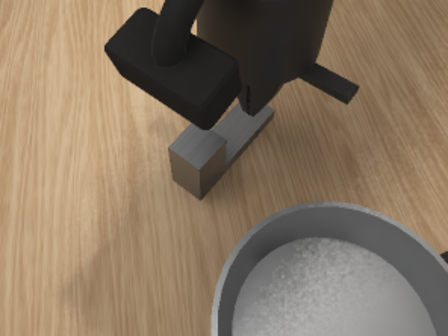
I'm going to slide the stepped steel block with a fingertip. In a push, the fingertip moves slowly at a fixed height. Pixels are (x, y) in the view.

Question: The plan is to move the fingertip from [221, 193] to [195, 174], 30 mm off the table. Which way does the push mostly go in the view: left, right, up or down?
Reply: left

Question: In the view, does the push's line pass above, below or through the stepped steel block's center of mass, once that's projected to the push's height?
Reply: Below it

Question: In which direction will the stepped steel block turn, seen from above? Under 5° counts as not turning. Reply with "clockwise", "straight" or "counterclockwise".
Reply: clockwise
